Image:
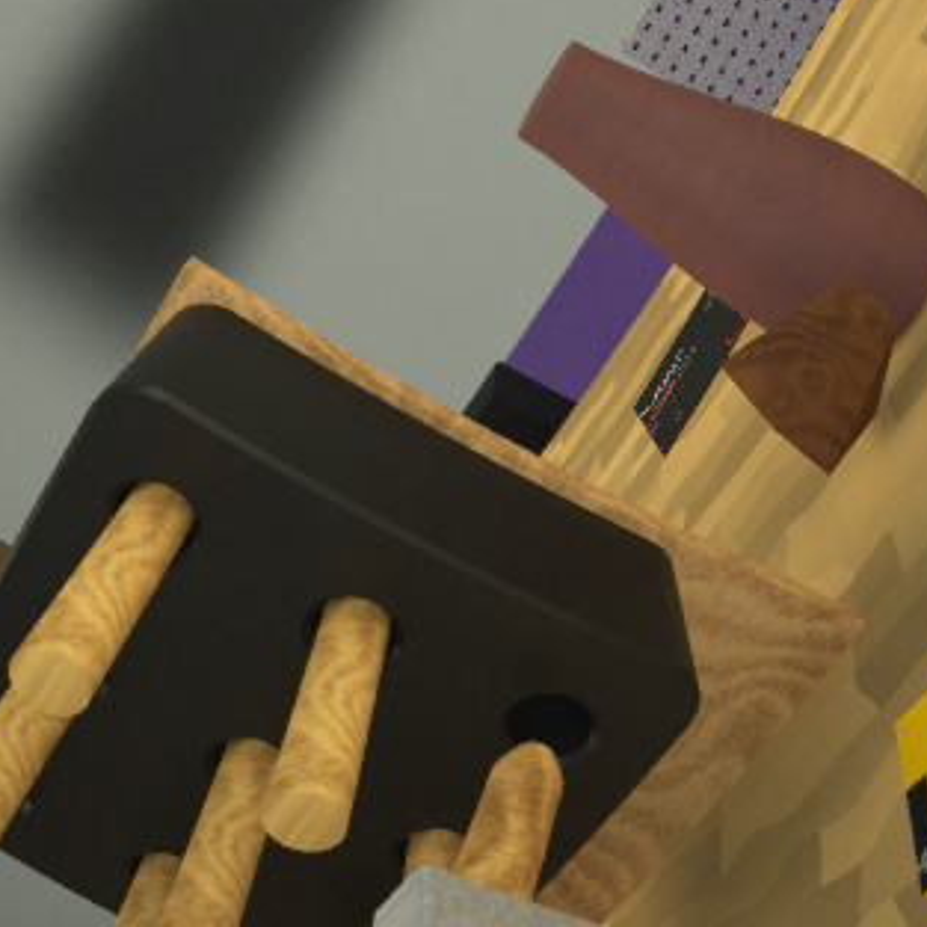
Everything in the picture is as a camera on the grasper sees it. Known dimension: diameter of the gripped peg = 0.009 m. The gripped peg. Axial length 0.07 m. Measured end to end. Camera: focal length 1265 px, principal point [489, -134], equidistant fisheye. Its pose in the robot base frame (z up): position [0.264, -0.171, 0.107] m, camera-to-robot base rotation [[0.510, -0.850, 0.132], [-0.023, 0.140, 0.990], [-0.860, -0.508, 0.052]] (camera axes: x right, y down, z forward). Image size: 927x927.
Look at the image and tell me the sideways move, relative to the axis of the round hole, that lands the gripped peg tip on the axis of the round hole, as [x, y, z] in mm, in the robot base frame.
[-1.4, 0.2, -3.2]
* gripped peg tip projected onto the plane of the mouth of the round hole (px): [534, 715]

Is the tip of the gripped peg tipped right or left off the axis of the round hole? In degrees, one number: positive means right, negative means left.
8.8
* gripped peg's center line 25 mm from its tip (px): [496, 871]

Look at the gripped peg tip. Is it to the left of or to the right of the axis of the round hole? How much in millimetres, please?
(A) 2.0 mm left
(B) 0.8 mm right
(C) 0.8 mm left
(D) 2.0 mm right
A

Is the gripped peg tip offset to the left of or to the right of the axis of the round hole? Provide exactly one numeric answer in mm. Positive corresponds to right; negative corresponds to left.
-2.0

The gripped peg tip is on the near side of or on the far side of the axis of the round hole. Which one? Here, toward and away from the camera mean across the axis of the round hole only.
near side

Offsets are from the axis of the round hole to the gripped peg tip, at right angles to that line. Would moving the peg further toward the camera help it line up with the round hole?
No
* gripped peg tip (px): [533, 759]

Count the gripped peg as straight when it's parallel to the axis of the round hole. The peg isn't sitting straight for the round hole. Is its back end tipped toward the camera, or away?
Toward

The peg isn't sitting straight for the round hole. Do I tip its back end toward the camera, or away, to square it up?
Away

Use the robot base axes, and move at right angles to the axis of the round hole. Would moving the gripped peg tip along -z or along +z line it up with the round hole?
-z
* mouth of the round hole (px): [549, 731]
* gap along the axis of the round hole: 10.1 mm
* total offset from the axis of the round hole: 3.5 mm
